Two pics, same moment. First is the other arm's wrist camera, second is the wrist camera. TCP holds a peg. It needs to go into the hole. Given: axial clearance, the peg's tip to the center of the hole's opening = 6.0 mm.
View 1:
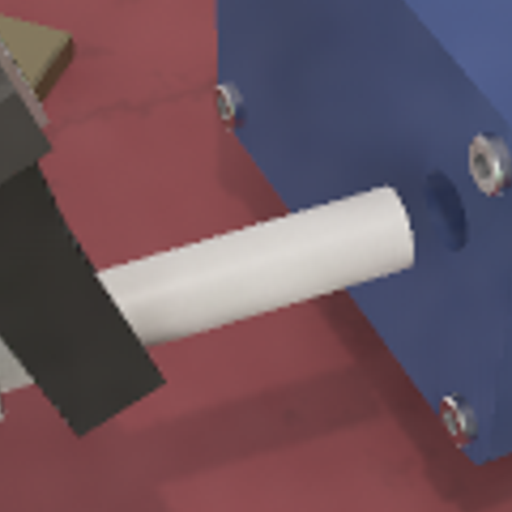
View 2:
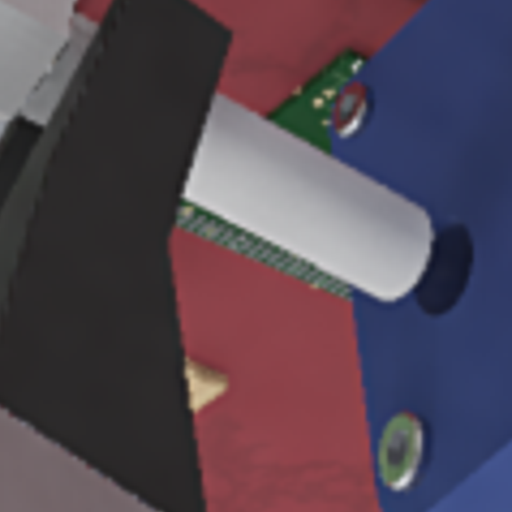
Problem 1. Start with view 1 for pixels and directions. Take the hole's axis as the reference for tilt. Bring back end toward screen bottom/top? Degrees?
Toward screen bottom, 2.1°

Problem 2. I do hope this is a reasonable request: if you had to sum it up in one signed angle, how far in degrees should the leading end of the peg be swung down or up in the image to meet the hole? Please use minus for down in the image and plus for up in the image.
+2.1°

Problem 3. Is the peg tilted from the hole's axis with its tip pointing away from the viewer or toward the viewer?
toward

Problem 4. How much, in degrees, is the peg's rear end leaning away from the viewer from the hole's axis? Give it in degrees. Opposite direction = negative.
6.0
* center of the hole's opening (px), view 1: (445, 210)
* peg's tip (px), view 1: (397, 227)
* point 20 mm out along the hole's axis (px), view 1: (279, 268)
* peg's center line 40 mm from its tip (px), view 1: (37, 336)
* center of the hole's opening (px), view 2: (442, 265)
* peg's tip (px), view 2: (399, 251)
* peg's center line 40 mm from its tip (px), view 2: (82, 80)
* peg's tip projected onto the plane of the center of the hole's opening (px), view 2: (442, 266)
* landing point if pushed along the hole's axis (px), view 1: (445, 210)

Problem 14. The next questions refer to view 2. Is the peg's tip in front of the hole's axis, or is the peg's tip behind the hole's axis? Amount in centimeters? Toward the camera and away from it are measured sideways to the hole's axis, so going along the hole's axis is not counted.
in front, 0.01 cm

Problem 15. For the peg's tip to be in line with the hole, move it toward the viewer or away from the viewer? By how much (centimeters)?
away, 0.01 cm
